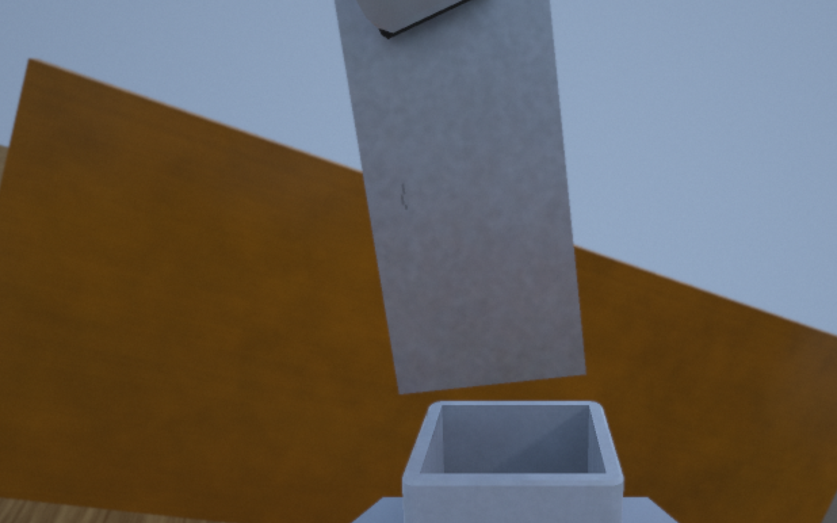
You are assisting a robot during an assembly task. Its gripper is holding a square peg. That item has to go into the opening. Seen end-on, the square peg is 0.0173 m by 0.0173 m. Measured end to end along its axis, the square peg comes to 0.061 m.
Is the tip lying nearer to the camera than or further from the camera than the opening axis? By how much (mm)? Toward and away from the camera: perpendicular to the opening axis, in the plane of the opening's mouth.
Nearer, 2 mm
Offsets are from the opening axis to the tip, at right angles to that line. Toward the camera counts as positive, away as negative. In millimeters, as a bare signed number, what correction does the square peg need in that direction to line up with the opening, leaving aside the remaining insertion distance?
-2
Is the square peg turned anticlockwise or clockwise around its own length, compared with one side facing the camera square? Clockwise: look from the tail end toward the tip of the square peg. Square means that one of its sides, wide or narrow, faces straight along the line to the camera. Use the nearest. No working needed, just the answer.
Clockwise
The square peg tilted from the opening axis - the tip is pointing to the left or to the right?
Right
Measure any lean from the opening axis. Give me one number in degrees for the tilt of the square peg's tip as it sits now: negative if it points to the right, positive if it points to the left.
-6°
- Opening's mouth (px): [514, 435]
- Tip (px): [496, 355]
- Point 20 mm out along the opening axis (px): [513, 256]
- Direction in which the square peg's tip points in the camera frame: [0.11, 0.97, 0.22]
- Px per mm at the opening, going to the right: 9.0
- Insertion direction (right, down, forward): [0.00, 0.98, 0.22]
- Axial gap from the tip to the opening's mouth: 10 mm
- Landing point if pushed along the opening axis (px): [497, 443]
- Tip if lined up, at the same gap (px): [514, 349]
